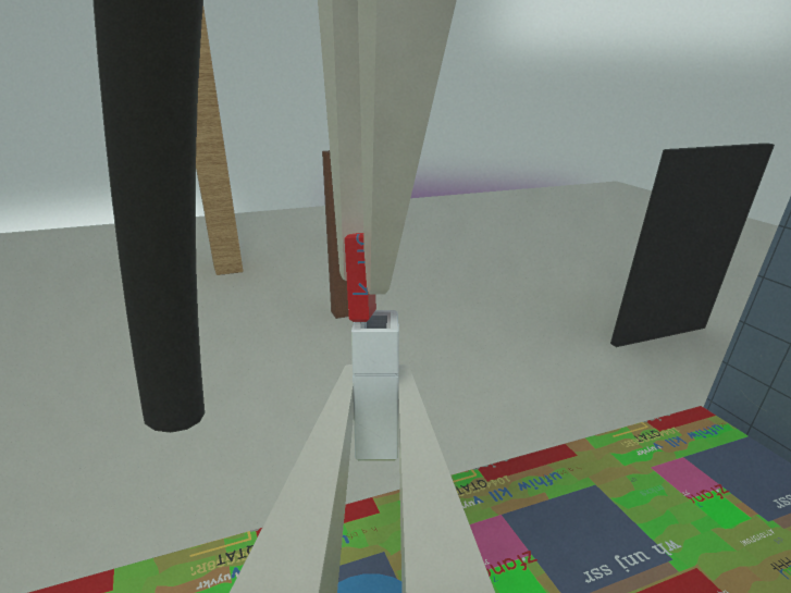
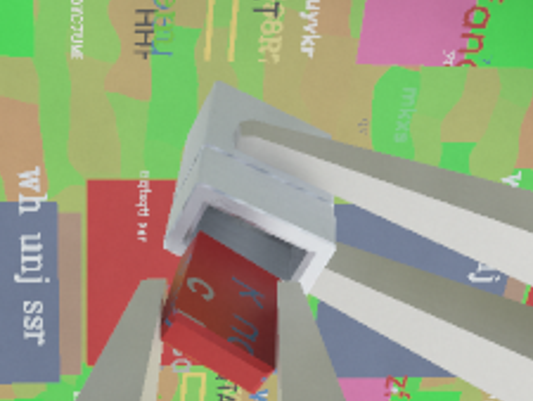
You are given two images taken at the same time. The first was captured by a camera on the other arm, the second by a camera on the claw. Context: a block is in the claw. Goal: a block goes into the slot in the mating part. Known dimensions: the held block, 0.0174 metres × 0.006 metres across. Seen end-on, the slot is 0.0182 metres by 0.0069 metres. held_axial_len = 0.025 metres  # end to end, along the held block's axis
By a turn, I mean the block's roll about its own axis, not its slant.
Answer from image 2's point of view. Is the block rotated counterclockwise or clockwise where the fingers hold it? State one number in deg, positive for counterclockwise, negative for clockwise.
-31
